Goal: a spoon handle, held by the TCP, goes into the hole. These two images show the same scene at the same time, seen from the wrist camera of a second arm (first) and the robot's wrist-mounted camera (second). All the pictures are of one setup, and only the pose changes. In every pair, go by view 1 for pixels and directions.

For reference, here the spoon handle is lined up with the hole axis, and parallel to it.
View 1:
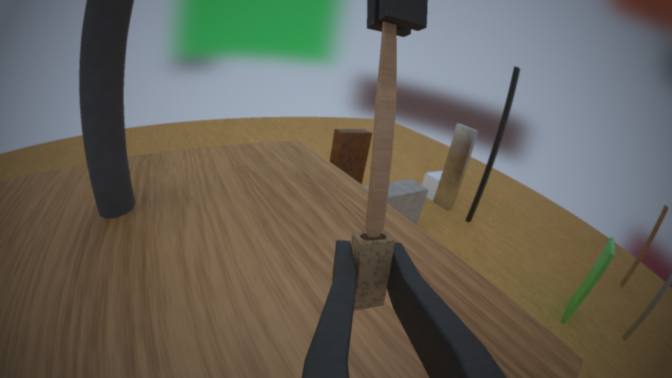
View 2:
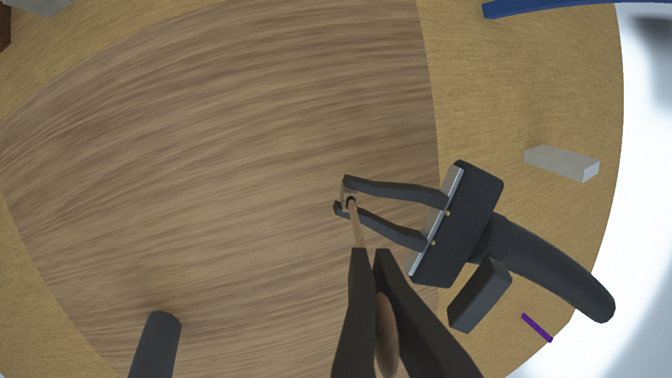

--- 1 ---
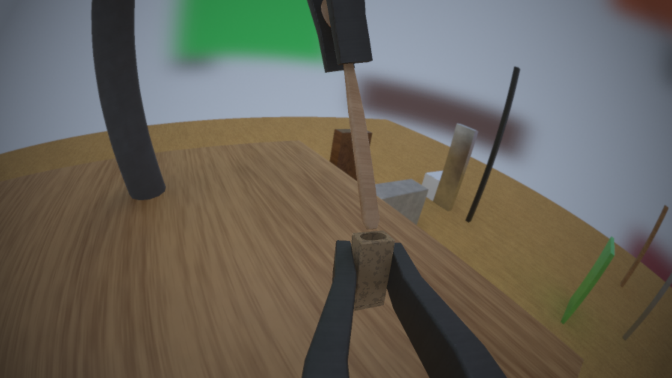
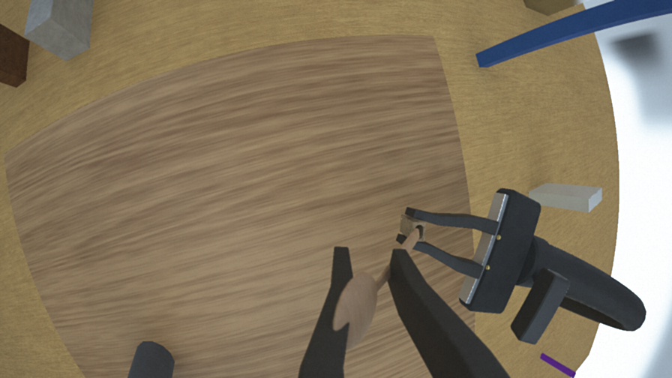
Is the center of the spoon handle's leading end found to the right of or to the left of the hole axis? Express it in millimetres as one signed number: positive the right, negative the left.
-1.2
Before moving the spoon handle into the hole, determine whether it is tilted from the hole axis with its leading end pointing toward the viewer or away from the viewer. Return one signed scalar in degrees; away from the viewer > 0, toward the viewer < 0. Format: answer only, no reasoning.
-25
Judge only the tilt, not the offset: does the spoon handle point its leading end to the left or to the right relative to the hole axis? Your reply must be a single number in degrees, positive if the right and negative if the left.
13
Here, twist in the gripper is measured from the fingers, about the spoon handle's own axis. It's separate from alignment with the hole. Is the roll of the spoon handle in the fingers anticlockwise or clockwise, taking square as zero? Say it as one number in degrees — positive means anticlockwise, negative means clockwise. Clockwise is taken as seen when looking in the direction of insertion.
13
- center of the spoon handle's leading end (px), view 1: [371, 228]
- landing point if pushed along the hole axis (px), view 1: [371, 234]

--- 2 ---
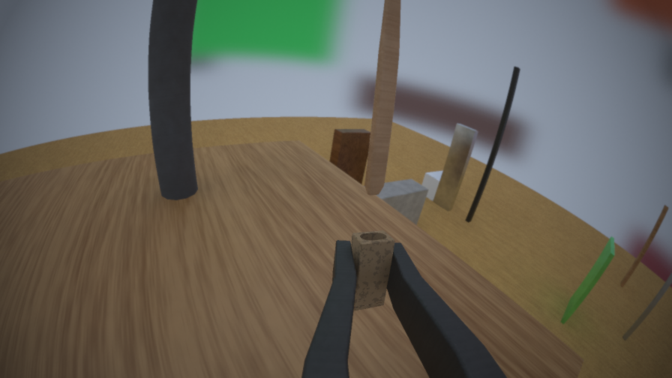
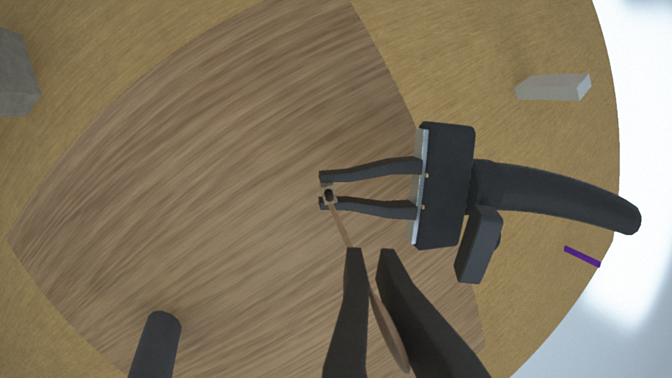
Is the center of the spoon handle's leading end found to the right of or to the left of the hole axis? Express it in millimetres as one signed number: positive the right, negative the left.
-2.2
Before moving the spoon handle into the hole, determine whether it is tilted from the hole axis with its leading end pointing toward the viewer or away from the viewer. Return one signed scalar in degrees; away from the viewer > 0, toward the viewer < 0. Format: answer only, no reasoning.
5
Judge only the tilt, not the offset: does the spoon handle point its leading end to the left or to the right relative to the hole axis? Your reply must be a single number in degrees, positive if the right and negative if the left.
-2
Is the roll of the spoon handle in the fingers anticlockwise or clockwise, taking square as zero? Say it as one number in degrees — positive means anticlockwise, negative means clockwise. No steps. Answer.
26
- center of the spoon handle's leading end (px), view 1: [373, 193]
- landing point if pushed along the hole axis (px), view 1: [368, 236]
